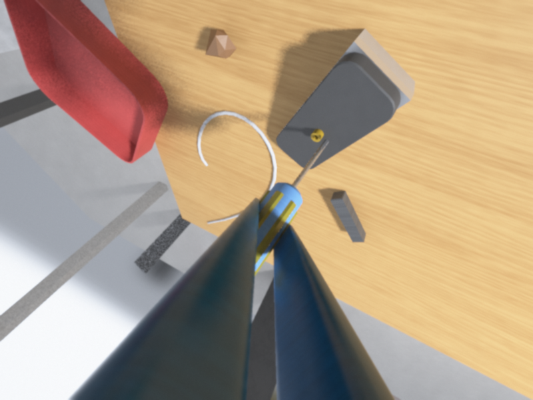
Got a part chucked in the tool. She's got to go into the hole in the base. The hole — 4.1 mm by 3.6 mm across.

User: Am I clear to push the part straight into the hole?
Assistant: No. Move the part 8 mm left and 7 mm away from the camera. Then push it straight in.

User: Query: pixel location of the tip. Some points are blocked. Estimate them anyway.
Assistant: (326, 140)

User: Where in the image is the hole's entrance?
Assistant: (315, 137)

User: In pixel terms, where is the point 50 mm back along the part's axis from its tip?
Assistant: (290, 190)

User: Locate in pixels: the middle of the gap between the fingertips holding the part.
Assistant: (266, 220)

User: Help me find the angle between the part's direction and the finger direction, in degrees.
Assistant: 58°

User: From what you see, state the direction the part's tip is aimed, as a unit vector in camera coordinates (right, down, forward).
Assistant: [0.57, -0.74, 0.37]

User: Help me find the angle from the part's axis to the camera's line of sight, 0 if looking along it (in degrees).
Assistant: 47°

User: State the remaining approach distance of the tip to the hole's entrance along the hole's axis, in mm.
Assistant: 3 mm

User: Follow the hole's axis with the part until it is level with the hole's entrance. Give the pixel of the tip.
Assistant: (328, 138)
